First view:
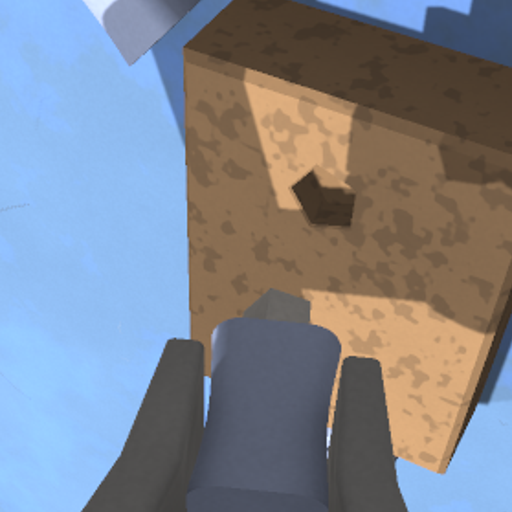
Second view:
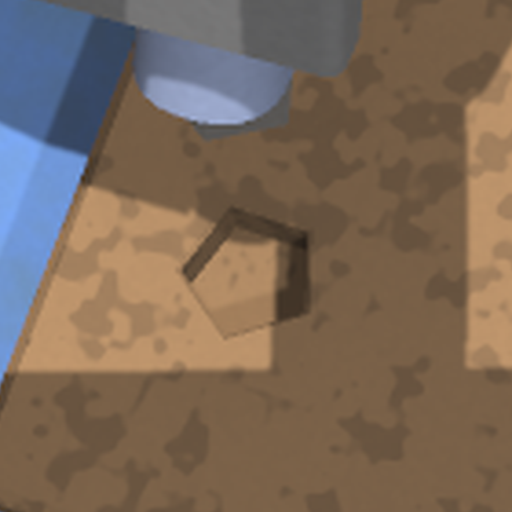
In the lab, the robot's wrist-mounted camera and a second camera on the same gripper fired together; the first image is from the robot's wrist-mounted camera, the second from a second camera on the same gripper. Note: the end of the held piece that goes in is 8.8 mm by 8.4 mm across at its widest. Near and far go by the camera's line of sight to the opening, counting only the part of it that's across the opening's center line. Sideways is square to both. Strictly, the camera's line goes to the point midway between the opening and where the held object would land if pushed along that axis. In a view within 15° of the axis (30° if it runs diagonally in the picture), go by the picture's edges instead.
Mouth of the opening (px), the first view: (324, 200)
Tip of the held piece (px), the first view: (280, 313)
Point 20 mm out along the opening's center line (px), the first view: (261, 285)
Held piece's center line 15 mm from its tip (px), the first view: (269, 403)
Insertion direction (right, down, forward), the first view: [0.45, -0.71, 0.54]
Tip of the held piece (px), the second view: (229, 90)
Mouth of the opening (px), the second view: (249, 269)
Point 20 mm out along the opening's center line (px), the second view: (229, 191)
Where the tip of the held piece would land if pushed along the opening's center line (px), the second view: (254, 206)
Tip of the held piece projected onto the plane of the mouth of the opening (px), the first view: (357, 203)

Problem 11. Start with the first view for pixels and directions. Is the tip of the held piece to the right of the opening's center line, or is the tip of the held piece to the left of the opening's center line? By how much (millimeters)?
Right, 4 mm

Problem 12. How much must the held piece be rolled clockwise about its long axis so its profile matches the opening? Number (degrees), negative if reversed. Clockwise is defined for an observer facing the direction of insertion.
0

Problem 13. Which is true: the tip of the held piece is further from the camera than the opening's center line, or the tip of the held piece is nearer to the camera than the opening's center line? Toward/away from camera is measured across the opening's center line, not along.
Nearer

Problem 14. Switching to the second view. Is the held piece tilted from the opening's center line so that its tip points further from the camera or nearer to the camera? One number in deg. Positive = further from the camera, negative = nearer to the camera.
-19

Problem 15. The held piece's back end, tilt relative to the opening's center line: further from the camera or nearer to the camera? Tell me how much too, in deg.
Further, 19 deg

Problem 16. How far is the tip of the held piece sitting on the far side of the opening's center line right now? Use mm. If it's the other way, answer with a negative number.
+5

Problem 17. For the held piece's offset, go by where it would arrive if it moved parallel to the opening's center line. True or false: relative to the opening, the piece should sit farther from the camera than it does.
False
